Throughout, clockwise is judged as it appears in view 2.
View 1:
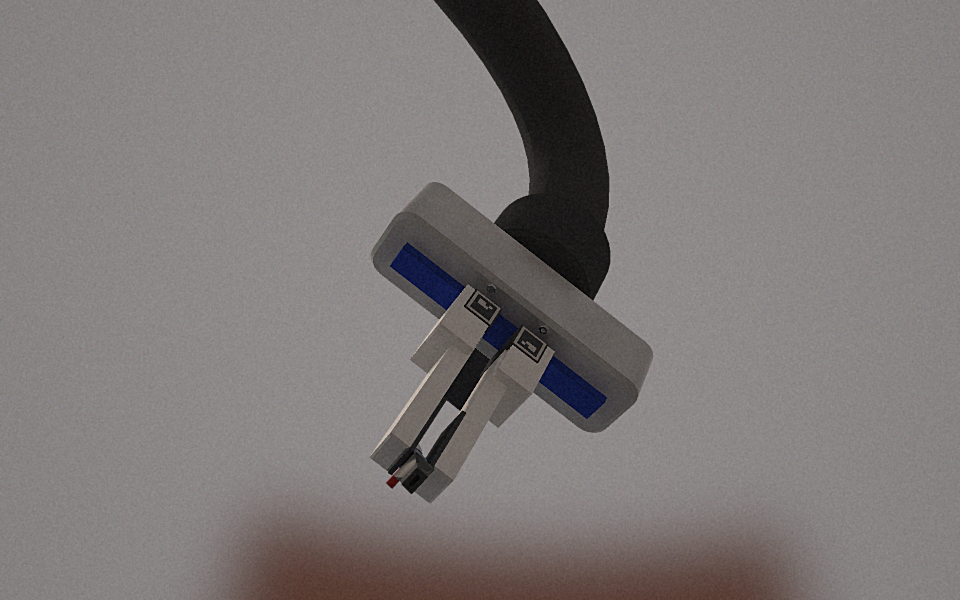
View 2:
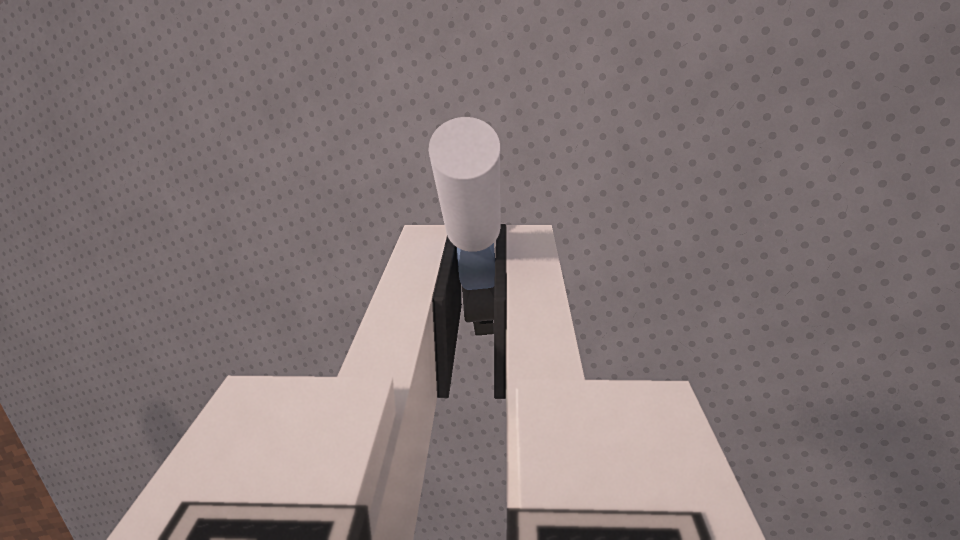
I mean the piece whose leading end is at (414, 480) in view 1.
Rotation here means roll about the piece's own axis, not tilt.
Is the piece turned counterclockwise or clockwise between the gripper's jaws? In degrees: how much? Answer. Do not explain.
6° counterclockwise

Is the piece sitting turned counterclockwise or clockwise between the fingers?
Counterclockwise
